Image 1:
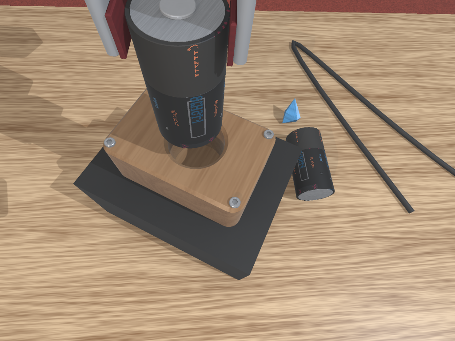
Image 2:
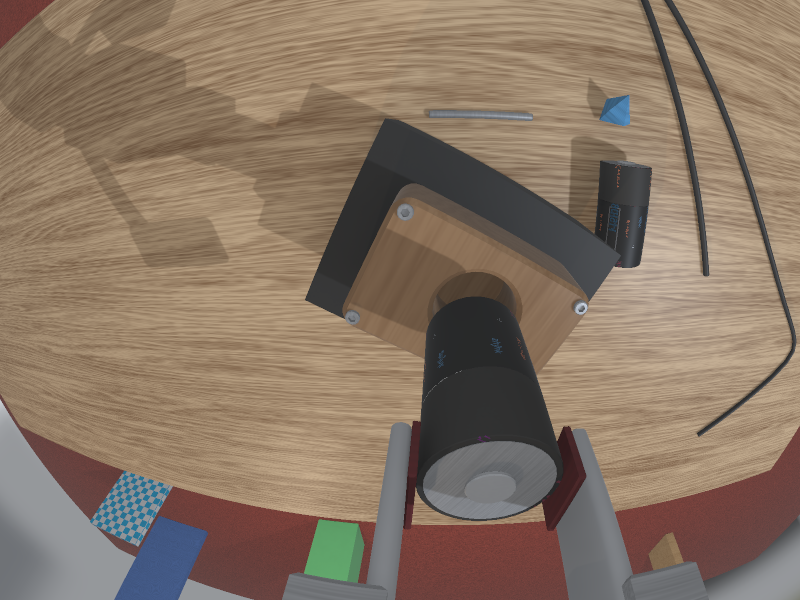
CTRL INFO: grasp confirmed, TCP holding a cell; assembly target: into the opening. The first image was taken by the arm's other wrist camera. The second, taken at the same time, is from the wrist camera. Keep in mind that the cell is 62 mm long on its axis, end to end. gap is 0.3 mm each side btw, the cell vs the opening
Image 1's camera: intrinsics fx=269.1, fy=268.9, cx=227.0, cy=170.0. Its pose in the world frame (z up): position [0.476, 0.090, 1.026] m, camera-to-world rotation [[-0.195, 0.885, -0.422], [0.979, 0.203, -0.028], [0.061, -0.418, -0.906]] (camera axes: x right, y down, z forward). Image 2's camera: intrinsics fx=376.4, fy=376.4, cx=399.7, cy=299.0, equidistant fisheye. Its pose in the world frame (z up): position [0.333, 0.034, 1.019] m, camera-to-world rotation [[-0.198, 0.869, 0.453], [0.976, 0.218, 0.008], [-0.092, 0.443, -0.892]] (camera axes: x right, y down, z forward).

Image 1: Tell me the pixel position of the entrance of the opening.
[196, 140]

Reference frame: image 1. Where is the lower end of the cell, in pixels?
[190, 121]

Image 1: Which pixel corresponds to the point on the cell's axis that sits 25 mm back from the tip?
[186, 87]

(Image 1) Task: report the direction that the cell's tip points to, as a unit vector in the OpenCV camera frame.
[-0.06, 0.42, 0.91]

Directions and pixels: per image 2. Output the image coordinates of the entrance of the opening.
[475, 313]

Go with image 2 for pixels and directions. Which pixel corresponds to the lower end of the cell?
[473, 338]

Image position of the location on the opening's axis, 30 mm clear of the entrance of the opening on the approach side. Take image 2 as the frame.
[482, 358]

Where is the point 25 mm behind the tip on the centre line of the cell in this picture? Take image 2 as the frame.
[479, 384]

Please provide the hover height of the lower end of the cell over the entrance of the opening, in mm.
19

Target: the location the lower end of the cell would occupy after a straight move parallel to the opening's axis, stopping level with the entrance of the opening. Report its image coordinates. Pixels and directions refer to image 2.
[469, 313]

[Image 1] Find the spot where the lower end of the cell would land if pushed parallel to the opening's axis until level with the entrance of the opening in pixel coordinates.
[192, 139]

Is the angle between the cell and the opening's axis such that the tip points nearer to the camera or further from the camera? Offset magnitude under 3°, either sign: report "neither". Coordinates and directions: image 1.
neither
